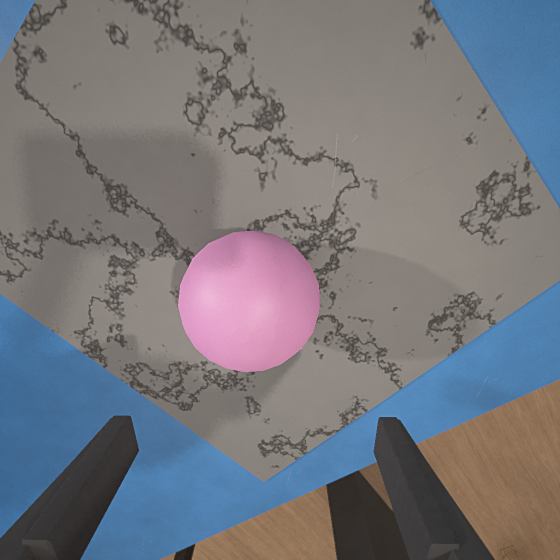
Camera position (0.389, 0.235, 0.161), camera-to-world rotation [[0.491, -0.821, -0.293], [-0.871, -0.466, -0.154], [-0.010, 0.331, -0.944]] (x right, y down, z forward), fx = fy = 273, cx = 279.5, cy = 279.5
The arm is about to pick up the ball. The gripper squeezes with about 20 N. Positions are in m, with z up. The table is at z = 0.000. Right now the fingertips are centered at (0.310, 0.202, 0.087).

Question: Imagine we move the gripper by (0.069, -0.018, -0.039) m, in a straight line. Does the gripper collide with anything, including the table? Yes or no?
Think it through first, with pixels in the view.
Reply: Path of the gripper's tip: (255, 433) to (375, 265)
Height above the table: 0.087 m to 0.048 m
After 0.043 m, a finger hits the ball at (213, 330).
Answer: Yes

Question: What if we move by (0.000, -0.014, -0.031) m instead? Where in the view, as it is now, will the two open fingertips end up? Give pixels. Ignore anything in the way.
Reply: (197, 388) and (378, 388)

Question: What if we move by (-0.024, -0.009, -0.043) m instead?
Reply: (177, 400) and (336, 401)
